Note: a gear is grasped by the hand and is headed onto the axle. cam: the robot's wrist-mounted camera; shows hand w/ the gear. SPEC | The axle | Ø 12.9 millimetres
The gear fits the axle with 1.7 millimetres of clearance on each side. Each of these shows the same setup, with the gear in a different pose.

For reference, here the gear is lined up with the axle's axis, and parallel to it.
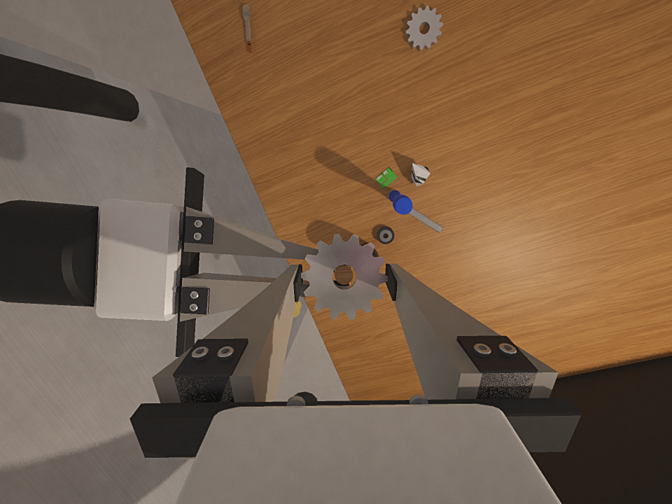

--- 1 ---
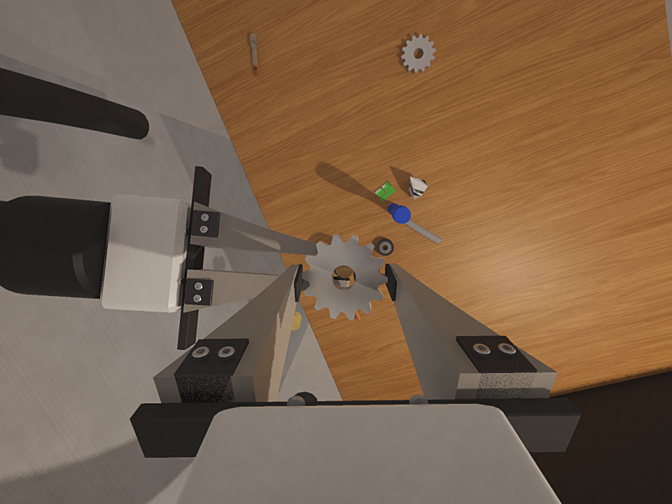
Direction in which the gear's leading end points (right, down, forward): [0.12, -0.09, 0.99]

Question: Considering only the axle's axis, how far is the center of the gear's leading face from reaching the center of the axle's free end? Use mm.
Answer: Can't tell exactly when looking along the axis: roughly 0 to 14 mm. A look from the side would help.

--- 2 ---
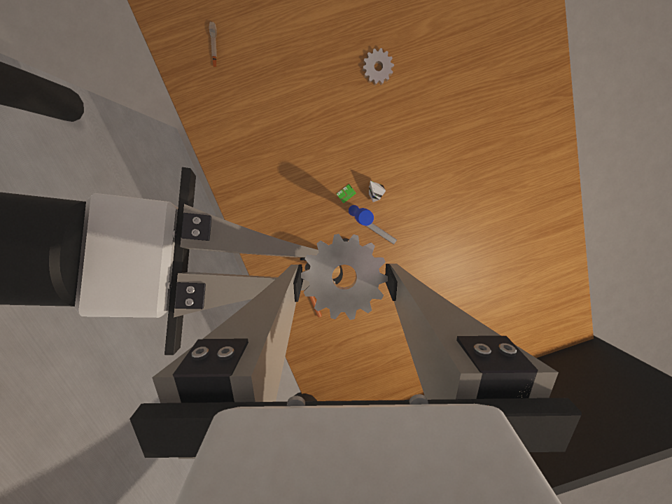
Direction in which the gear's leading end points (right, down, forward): [-0.01, -0.04, 1.00]

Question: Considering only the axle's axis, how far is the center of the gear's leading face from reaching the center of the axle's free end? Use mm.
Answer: Can't tell exactly when looking along the axis: roughly 11 to 33 mm. A look from the side would help.

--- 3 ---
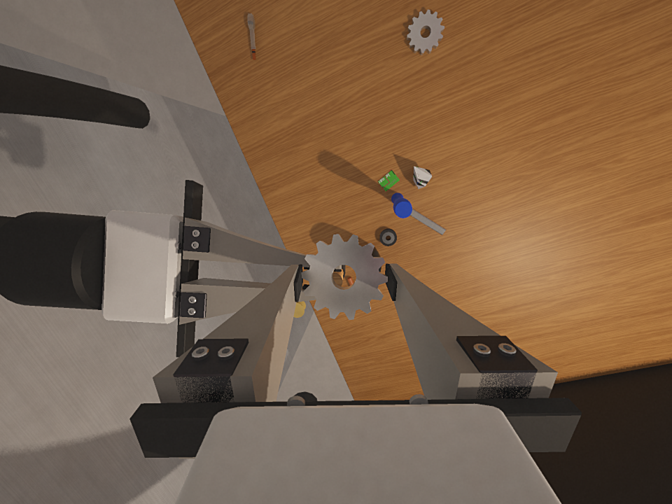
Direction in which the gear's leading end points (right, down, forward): [0.08, -0.05, 1.00]

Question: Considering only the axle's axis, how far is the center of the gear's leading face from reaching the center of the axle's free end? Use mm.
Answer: Can't tell exactly when looking along the axis: roughly 0 to 17 mm. A look from the side would help.

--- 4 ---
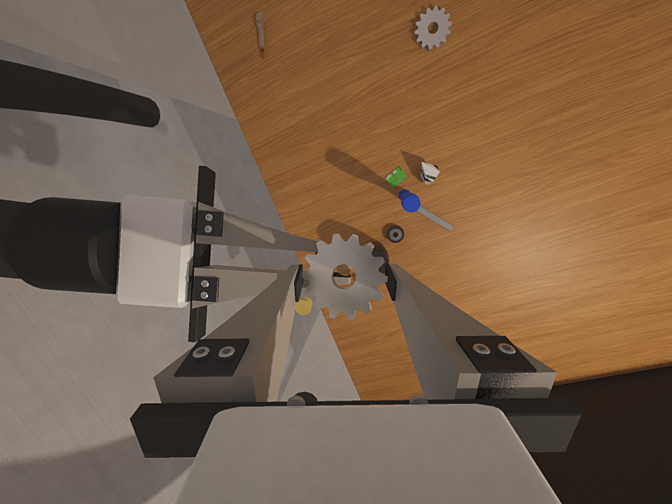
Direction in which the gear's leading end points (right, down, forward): [0.13, -0.02, 0.99]

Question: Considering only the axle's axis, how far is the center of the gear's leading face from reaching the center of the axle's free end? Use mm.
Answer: Can't tell exactly when looking along the axis: roughly 0 to 18 mm. A look from the side would help.
